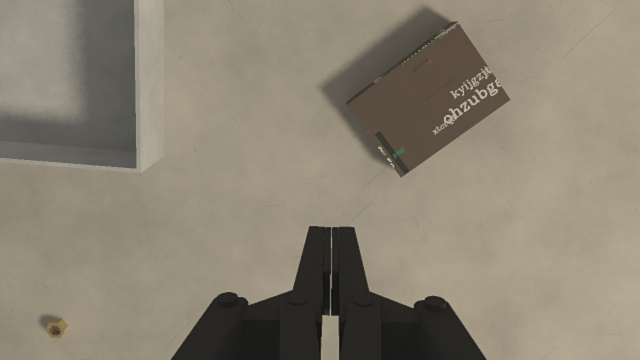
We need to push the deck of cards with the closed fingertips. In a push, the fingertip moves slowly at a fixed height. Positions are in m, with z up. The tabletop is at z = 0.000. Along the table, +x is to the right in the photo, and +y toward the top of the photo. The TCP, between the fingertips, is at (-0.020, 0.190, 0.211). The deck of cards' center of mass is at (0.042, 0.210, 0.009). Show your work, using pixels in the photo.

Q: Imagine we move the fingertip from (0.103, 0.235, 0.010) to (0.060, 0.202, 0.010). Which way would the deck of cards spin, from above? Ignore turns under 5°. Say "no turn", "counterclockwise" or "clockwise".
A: Center of mass: (425, 100)
Path: (524, 63) to (454, 113)
Looking along the push, its line passes 0.018 m left of the center of mass.
Pushing on the left turns it clockwise.
Answer: clockwise
